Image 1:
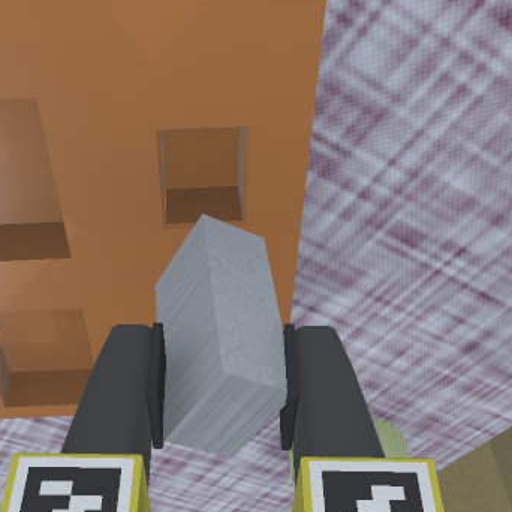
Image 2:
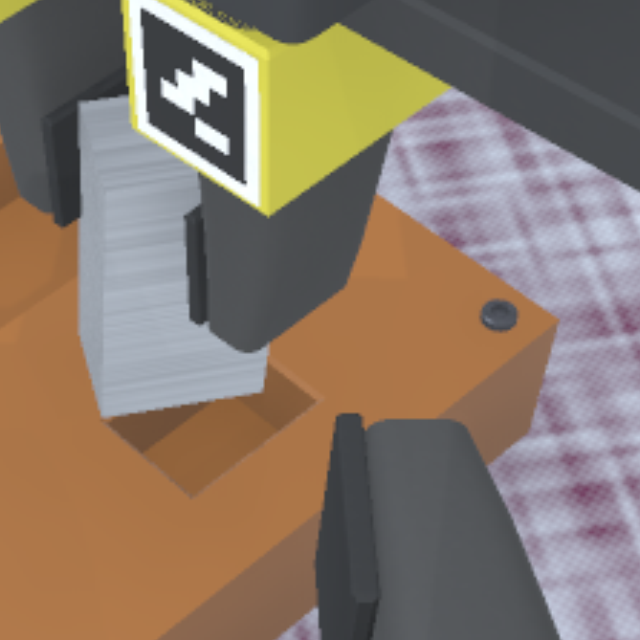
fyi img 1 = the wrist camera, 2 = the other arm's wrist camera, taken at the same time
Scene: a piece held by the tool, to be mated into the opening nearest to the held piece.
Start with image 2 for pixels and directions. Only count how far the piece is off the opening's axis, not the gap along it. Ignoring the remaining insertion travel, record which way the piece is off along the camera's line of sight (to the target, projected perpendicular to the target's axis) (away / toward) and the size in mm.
Toward, 5.3 mm
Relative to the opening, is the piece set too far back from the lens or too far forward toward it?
Too far forward toward the lens, 5.3 mm.
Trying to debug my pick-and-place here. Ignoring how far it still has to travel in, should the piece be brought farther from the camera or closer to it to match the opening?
Farther
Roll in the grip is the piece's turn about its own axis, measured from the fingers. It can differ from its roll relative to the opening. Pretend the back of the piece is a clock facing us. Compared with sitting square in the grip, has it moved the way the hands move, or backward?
It has moved the way the hands move, 30°.
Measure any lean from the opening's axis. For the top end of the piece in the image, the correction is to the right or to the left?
left
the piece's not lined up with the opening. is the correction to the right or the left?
to the right
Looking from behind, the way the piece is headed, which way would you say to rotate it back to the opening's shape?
Counterclockwise.
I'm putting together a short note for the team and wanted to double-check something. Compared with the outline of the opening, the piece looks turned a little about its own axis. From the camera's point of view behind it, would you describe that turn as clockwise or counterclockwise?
Clockwise
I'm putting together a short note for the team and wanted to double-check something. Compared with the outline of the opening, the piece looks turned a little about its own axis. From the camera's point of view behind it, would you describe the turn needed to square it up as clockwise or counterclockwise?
Counterclockwise
